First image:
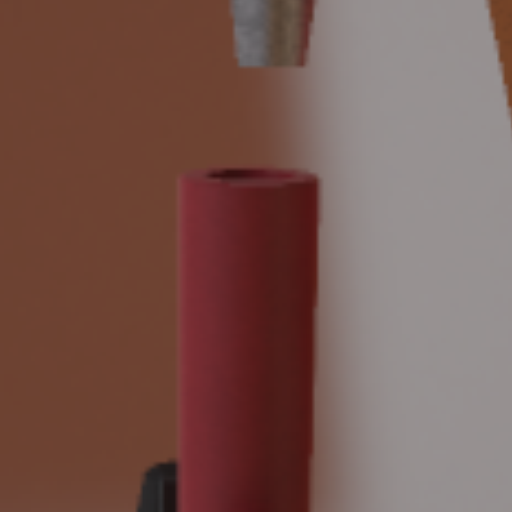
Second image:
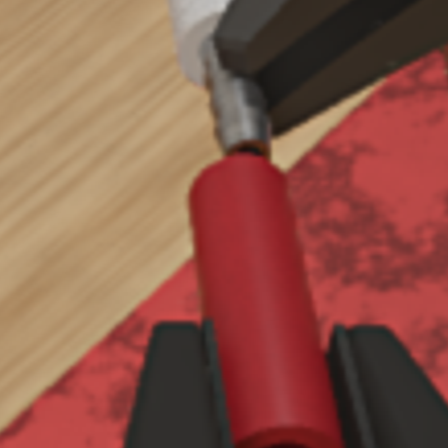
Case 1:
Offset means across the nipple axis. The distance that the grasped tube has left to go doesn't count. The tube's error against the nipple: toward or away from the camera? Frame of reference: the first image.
Away

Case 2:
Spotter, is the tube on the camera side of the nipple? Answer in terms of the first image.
No

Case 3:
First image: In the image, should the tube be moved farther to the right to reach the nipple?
Yes

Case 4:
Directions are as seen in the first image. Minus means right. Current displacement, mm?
1.8 mm
